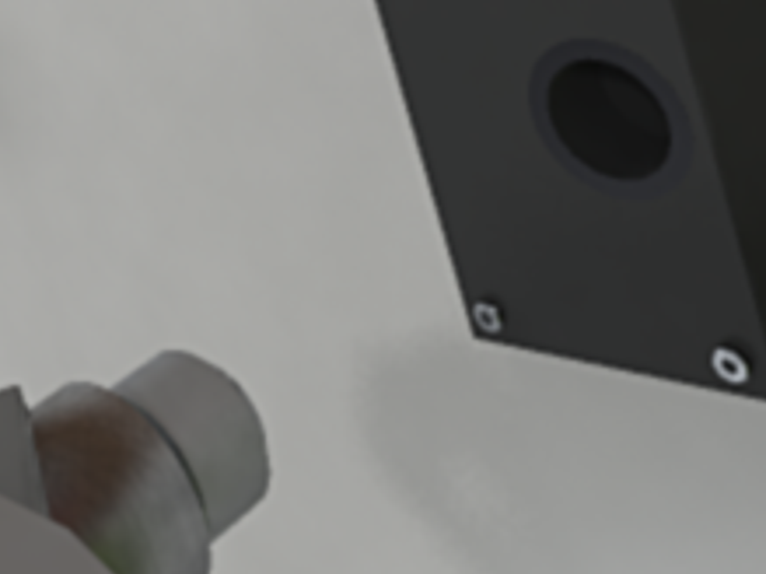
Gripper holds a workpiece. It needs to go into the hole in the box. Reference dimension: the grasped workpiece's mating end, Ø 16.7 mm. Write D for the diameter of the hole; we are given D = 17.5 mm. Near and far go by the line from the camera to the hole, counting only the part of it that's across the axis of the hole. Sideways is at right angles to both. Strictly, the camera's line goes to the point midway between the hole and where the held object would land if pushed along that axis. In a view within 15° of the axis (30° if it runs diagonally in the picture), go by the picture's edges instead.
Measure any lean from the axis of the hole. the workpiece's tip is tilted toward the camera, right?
no
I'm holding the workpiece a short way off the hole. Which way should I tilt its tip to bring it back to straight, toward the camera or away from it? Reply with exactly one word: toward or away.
toward
